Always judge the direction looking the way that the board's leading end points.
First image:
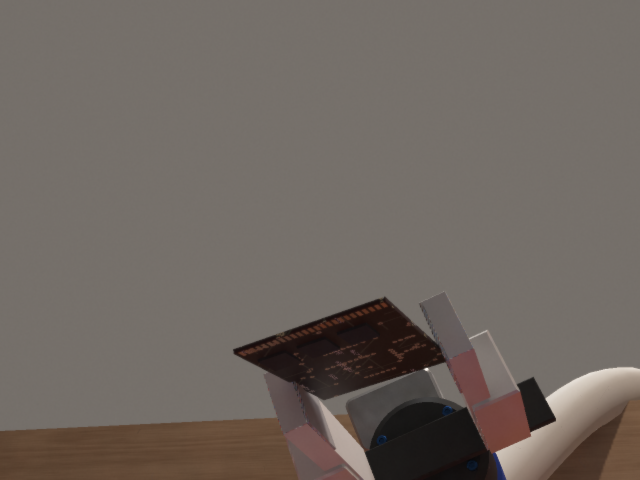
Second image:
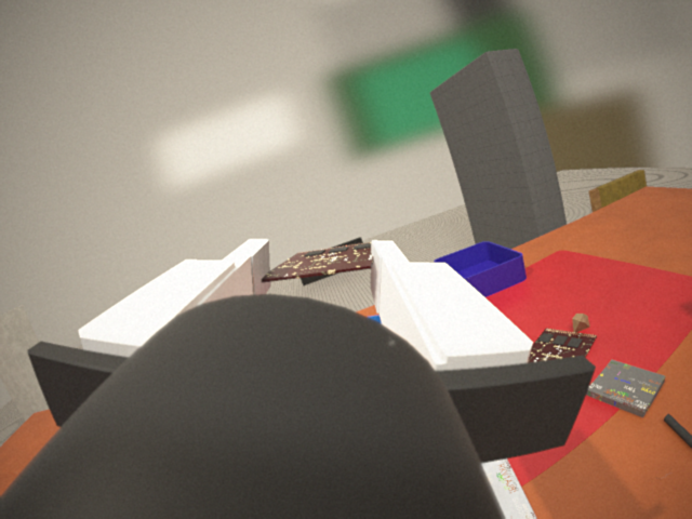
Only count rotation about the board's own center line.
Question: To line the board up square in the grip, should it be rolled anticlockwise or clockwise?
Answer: clockwise
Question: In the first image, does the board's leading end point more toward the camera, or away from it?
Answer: toward
